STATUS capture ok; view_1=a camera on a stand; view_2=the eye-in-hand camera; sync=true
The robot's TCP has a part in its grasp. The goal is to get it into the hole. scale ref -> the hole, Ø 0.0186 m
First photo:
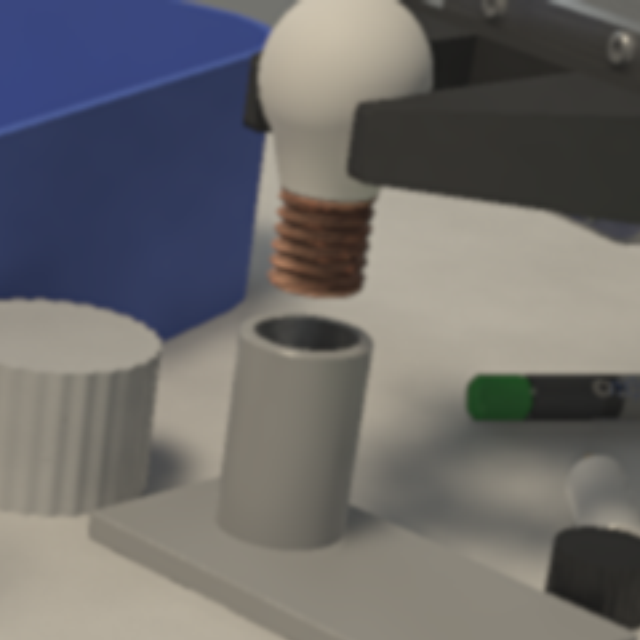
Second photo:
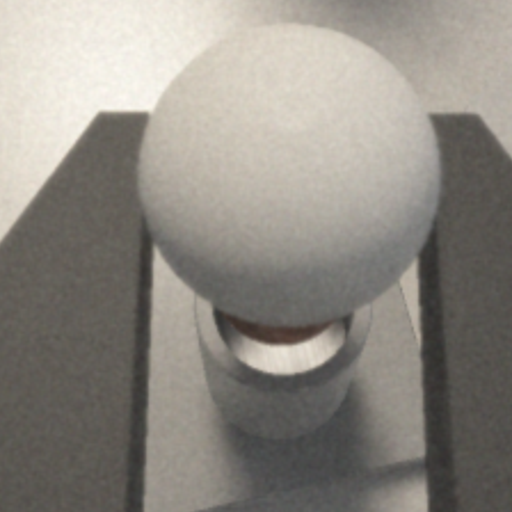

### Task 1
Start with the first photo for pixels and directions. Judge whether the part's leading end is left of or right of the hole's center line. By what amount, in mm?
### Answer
0.2 mm right
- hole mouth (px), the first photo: [306, 333]
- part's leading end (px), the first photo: [315, 284]
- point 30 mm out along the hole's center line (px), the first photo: [331, 161]
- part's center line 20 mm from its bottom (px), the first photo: [332, 168]
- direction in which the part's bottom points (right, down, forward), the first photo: [-0.07, 0.87, 0.49]
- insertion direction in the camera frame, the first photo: [-0.07, 0.87, 0.49]
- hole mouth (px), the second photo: [283, 302]
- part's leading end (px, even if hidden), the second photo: [280, 281]
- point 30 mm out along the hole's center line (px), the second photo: [290, 225]
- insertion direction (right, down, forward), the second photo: [0.00, 0.40, 0.91]
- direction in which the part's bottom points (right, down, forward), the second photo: [0.00, 0.41, 0.91]
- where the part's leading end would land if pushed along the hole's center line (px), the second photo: [279, 301]
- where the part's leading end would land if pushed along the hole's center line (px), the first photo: [308, 335]
